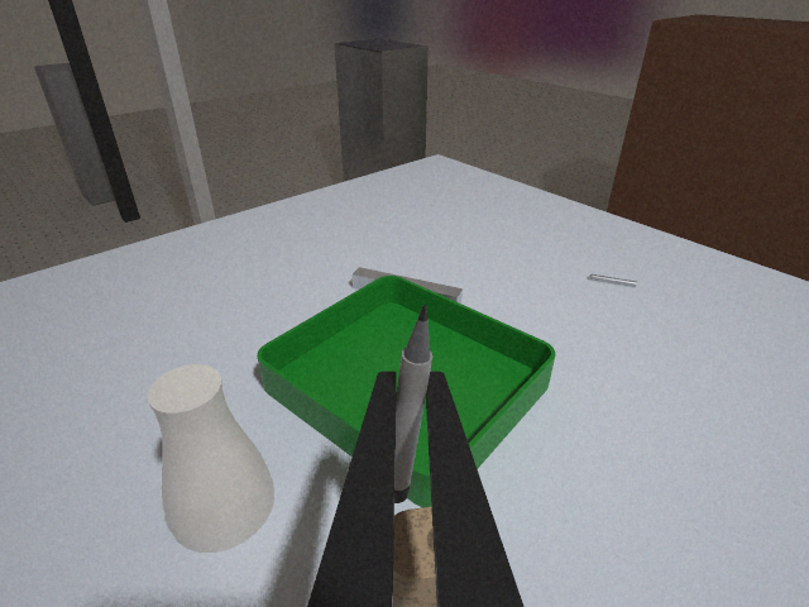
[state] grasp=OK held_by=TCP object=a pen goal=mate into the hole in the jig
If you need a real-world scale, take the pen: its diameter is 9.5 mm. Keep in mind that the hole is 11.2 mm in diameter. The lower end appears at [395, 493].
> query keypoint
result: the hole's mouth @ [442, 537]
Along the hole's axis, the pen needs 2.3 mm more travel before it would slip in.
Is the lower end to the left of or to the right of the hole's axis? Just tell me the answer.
Left
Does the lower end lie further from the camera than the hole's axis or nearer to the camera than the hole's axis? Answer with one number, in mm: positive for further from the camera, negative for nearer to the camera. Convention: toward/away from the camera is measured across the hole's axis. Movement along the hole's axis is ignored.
+15
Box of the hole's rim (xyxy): [427, 523, 458, 553]
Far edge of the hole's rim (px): [442, 523]
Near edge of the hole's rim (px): [442, 552]
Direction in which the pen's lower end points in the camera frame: [-0.10, 0.82, 0.56]
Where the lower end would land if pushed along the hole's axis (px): [395, 497]
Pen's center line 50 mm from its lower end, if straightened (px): [394, 398]
